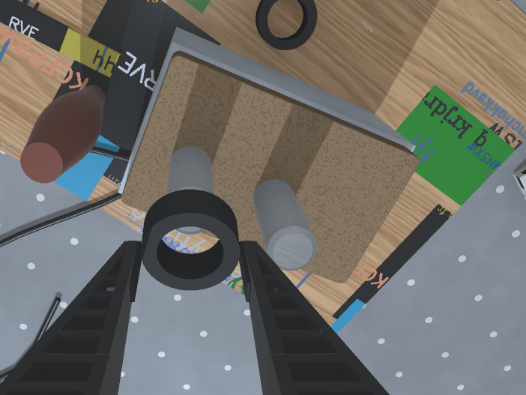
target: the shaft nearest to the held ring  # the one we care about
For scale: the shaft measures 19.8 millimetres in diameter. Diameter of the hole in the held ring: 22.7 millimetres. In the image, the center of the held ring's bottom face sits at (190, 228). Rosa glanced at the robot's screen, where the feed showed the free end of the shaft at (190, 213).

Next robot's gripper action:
Tilt the held ring's back end 12° toward the viewer, pivoting on its leading end. Then guide it straight on.
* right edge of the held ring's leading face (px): (237, 229)
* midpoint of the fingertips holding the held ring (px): (190, 249)
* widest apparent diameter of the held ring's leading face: 94 px
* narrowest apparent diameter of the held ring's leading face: 76 px
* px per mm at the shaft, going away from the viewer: 2.4
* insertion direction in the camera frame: [0.00, -0.46, 0.89]
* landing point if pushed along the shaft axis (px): (190, 212)
